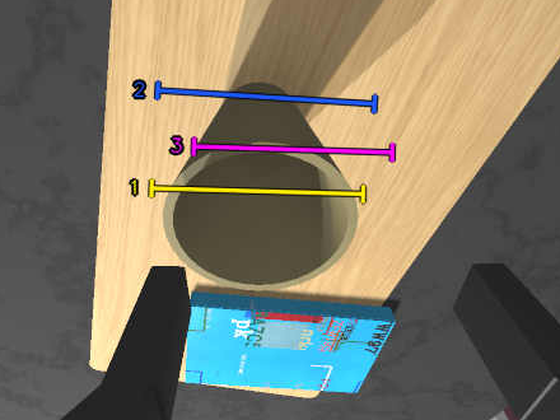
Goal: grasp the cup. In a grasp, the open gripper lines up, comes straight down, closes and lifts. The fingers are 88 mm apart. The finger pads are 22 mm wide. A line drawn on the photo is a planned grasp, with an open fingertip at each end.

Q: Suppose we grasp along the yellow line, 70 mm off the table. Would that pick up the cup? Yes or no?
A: Yes
